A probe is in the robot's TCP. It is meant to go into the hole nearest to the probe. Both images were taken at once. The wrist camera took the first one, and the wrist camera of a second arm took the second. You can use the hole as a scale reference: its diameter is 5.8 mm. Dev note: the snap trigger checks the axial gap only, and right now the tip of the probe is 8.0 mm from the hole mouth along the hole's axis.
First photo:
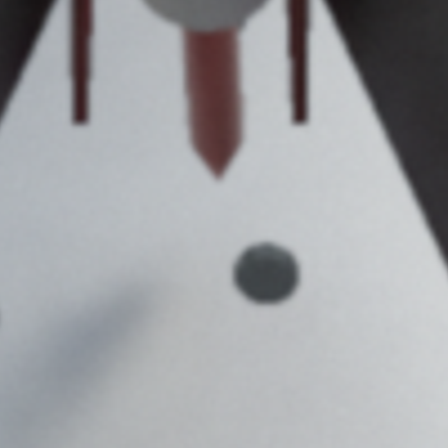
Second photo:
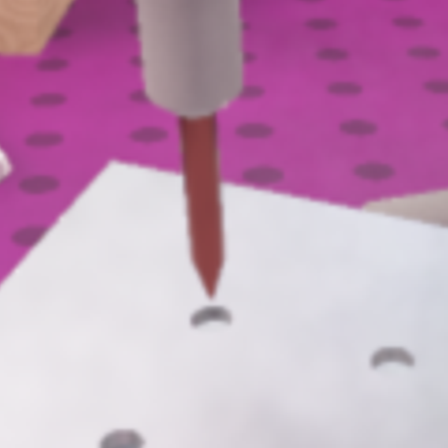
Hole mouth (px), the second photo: (211, 318)
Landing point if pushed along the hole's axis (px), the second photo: (217, 347)
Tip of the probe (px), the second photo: (211, 299)
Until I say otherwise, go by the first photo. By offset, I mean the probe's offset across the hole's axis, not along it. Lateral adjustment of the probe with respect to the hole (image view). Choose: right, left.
Right
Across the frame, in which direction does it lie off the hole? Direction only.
left
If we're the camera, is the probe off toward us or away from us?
away from us
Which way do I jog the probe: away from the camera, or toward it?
toward
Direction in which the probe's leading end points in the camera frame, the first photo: [0.04, 0.67, 0.74]
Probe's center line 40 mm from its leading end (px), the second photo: (189, 22)
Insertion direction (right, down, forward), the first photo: [0.00, 0.67, 0.74]
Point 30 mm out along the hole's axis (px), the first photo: (274, 88)
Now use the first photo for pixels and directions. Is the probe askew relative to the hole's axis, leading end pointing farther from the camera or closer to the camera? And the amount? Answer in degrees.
0°
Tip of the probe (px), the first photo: (218, 177)
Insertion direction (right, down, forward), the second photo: [0.07, 0.76, 0.64]
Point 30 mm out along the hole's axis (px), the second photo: (188, 128)
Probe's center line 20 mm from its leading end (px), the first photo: (211, 49)
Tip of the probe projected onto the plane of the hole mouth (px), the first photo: (217, 224)
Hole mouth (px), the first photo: (266, 273)
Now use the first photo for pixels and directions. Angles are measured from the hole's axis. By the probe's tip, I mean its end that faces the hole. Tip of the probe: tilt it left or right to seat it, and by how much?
Left by 2°
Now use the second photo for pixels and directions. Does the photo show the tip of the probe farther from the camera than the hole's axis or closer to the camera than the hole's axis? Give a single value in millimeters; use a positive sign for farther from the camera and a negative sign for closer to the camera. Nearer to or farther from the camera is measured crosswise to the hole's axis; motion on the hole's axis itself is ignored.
-6
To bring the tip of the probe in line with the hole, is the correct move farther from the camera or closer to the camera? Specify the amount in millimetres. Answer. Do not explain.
Farther, 6 mm
